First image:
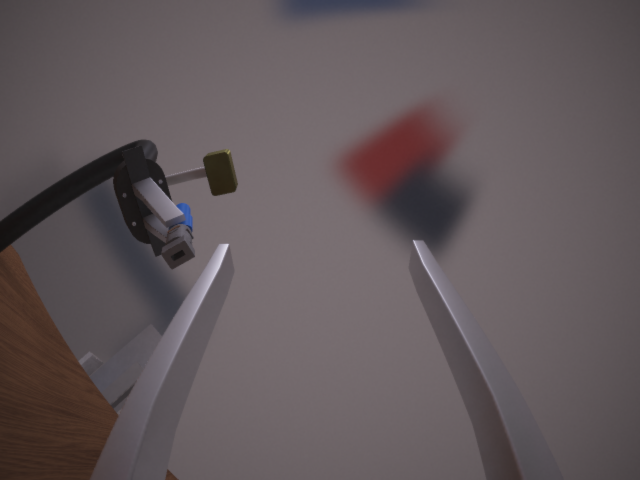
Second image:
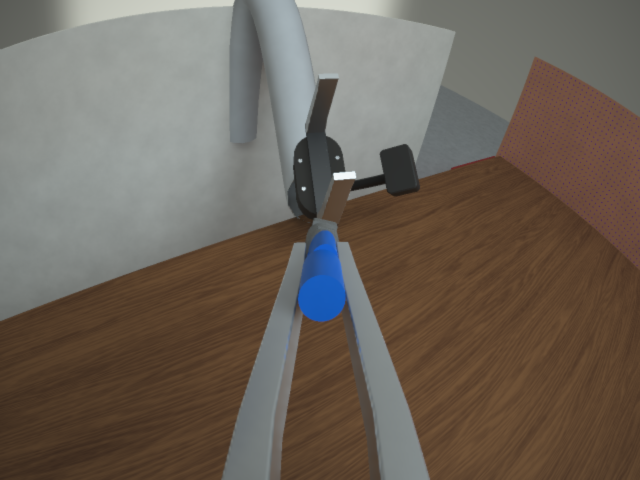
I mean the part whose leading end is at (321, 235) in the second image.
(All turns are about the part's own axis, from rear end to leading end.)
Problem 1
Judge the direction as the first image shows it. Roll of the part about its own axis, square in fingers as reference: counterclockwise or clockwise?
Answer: Counterclockwise
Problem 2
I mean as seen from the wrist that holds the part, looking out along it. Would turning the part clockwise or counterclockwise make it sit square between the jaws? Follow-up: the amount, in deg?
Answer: Counterclockwise, 14°
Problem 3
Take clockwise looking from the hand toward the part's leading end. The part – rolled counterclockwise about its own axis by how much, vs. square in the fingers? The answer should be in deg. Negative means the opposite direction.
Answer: -14
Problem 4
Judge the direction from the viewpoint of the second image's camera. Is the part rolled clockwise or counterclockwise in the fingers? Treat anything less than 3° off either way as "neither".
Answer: Clockwise
